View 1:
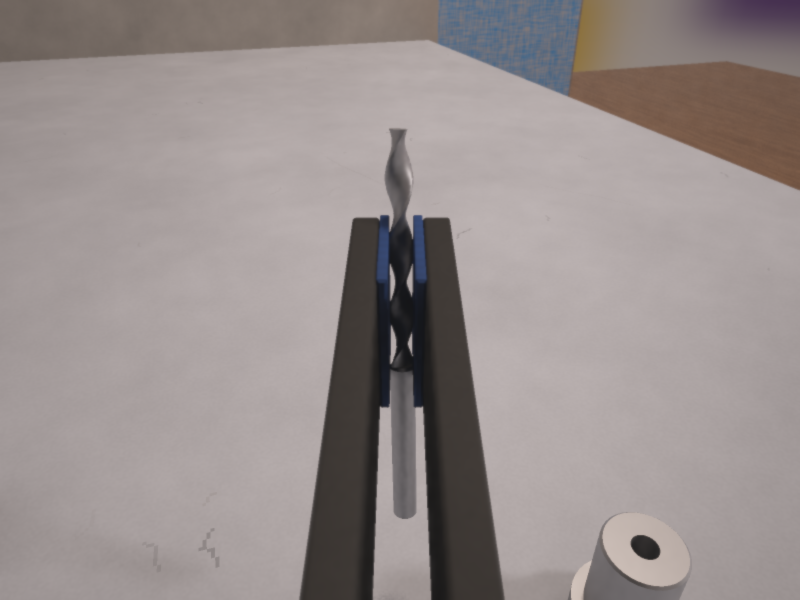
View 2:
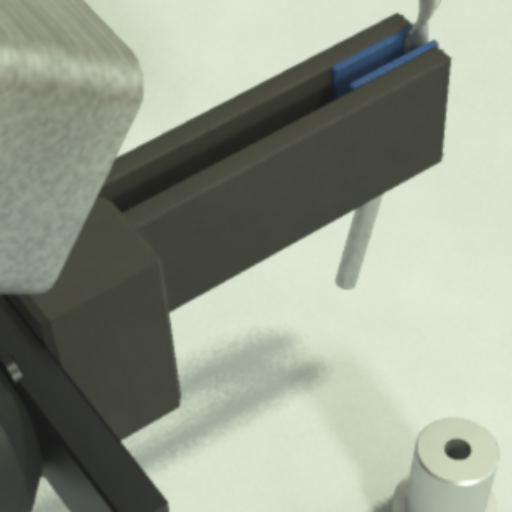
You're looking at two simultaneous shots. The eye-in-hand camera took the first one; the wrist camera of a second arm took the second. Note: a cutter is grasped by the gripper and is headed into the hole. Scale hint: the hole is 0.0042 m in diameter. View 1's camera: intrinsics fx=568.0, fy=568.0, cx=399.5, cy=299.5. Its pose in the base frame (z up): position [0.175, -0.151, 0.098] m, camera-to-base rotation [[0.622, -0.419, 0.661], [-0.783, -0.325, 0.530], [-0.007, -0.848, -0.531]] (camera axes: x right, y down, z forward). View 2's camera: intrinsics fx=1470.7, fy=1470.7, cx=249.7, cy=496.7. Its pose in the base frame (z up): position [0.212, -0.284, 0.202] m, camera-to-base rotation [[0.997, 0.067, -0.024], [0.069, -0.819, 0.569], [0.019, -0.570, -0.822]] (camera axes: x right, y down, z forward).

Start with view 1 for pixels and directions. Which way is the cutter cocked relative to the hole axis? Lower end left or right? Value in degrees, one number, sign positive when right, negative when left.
4
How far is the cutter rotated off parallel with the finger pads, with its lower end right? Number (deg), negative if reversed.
1
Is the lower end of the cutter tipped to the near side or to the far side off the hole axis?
near side
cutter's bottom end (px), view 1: [405, 512]
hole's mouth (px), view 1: [645, 547]
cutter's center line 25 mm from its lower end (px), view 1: [402, 369]
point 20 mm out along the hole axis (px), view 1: [679, 453]
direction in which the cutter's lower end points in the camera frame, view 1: [0.02, 0.94, 0.35]
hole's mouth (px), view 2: [457, 449]
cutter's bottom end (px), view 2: [344, 284]
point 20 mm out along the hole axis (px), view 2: [476, 365]
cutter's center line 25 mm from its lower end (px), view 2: [381, 159]
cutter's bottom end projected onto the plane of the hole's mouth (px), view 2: [344, 291]
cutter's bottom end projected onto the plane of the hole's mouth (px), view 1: [405, 520]
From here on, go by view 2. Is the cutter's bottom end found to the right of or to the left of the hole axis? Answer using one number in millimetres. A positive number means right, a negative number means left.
-21.8
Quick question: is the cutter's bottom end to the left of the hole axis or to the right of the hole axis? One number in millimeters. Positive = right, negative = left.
-21.8
